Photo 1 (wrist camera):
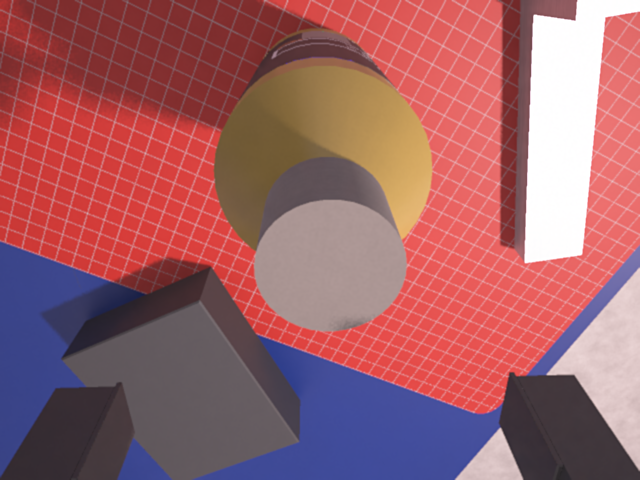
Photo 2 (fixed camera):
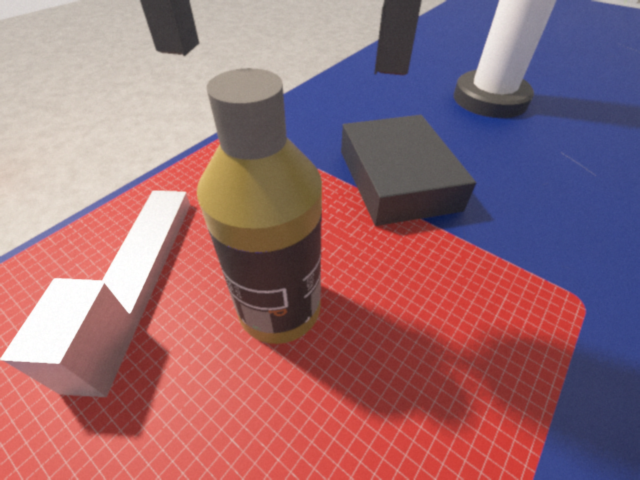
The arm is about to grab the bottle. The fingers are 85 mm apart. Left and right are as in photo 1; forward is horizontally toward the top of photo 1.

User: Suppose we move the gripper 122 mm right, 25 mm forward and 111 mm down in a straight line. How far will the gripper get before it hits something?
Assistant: About 52 mm
